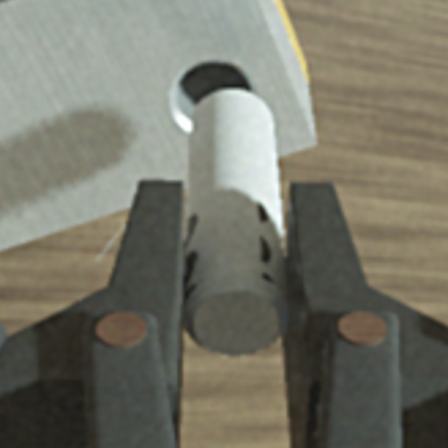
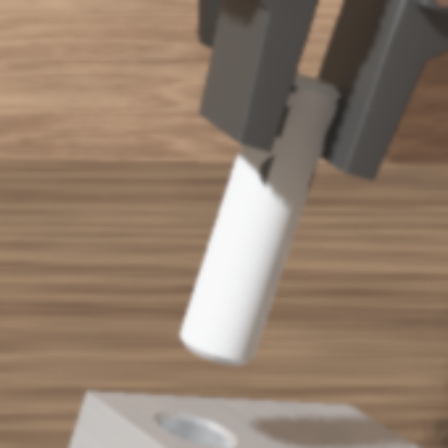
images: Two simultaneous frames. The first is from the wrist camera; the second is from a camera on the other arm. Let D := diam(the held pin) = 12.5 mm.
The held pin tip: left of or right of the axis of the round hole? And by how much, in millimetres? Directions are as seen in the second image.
Left, 1.0 mm
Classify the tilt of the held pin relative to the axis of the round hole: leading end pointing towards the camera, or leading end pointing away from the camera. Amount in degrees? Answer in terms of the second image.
0°
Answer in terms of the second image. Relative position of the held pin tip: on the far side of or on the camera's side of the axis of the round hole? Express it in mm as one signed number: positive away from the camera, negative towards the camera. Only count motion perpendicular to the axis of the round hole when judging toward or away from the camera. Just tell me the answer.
-4.6
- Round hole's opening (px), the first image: (213, 99)
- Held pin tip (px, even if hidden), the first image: (231, 122)
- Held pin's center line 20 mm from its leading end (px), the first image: (232, 194)
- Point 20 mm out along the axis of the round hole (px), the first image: (213, 162)
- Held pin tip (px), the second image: (214, 353)
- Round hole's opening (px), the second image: (196, 429)
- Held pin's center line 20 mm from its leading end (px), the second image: (252, 238)
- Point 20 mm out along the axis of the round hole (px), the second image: (232, 318)
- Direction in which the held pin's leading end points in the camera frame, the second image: [-0.31, 0.94, 0.16]
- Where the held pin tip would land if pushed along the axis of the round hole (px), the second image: (188, 435)
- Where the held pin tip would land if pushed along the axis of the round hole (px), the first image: (230, 78)
